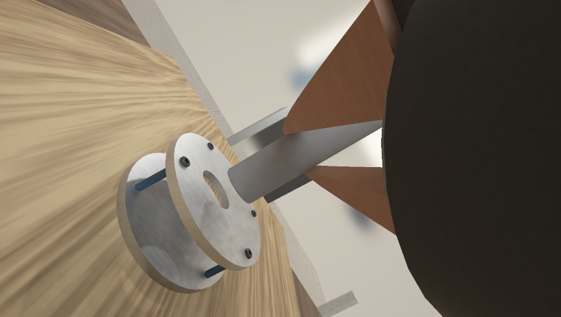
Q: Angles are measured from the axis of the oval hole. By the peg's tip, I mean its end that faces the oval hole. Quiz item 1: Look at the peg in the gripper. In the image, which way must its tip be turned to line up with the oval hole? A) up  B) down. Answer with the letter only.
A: A

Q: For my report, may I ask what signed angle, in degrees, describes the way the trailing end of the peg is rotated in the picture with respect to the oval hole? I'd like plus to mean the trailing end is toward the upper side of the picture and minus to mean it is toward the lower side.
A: +2.2°

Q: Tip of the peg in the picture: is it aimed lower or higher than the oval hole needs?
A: lower

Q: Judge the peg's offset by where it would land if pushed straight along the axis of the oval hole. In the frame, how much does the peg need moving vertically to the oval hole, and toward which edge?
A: 5.6 mm, toward the top edge
